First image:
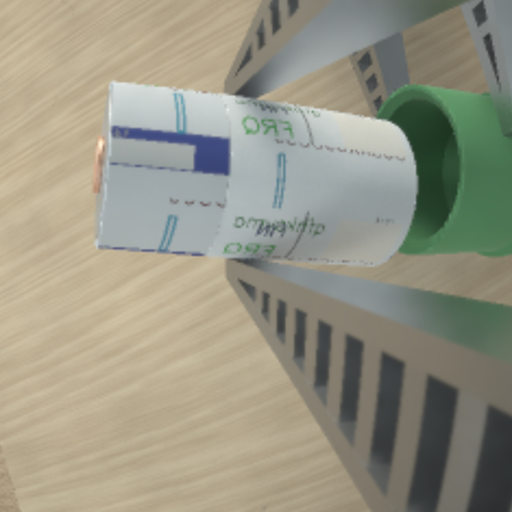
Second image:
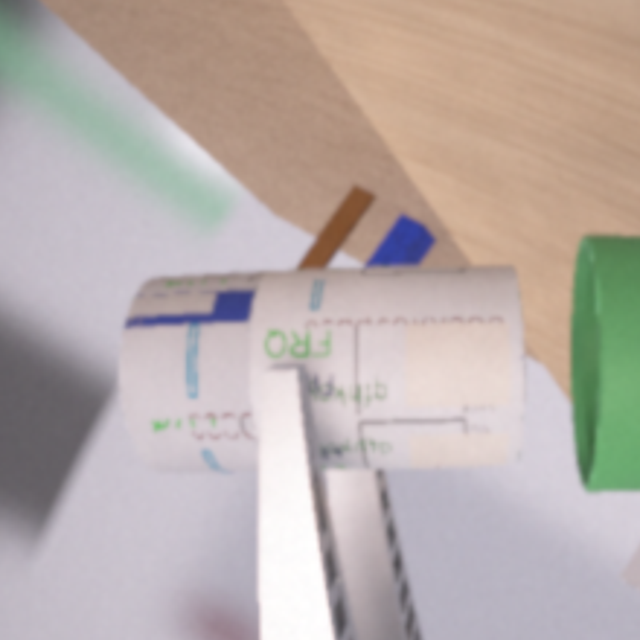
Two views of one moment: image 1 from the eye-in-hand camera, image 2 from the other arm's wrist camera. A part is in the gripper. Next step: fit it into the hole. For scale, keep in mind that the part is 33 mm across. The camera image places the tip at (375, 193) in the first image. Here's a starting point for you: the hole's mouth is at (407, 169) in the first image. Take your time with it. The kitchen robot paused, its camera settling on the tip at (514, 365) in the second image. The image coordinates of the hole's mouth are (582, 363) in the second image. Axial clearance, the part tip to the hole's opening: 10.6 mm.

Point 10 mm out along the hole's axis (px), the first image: (373, 167)
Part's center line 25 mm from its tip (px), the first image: (274, 181)
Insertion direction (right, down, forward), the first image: [0.99, 0.00, 0.12]
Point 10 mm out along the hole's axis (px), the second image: (518, 364)
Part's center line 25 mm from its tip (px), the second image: (362, 368)
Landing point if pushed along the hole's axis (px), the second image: (578, 364)
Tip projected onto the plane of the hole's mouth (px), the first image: (411, 194)
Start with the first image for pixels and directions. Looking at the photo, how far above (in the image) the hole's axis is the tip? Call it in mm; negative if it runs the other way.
-5.7
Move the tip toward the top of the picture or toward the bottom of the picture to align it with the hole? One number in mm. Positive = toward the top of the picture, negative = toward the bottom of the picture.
5.7
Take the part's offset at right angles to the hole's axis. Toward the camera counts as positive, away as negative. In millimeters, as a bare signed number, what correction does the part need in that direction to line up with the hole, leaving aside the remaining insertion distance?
-1.7
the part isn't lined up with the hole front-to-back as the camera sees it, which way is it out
forward, toward the camera
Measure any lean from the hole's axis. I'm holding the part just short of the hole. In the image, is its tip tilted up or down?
Down
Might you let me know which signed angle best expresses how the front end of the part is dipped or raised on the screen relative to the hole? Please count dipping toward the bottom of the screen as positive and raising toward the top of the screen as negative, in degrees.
+5°
